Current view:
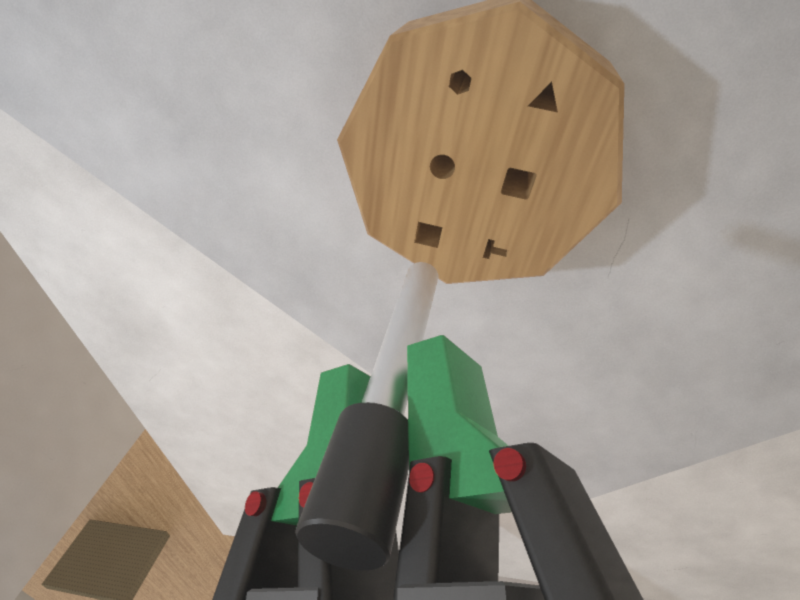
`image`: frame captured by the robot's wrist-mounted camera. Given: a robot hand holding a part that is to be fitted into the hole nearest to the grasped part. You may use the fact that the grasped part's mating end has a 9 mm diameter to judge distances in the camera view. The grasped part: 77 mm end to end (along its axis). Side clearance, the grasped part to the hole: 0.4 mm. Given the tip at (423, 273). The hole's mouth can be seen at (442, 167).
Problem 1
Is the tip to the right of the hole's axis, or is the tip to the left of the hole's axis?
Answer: right

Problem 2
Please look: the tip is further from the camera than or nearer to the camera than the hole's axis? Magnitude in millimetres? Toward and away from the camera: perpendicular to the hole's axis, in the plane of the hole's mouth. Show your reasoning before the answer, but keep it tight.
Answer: Tip at (423, 273), hole at (442, 167)
Gap along the axis ≈ 62.6 mm
Pushed straight in, it lands at (450, 182)
Its miss has a component of 12.5 px further from the camera
Scale that way ≈ 2.49 px/mm
Offset = 12.5 / 2.49 = 5.0 mm
So: further, 5.0 mm

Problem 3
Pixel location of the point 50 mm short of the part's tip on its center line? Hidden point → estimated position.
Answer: (381, 412)

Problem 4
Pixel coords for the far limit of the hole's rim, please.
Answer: (438, 178)

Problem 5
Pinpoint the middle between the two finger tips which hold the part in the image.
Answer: (400, 370)

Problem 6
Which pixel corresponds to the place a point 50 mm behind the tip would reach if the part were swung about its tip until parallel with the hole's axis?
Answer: (381, 412)

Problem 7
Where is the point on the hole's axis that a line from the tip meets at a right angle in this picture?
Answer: (411, 254)
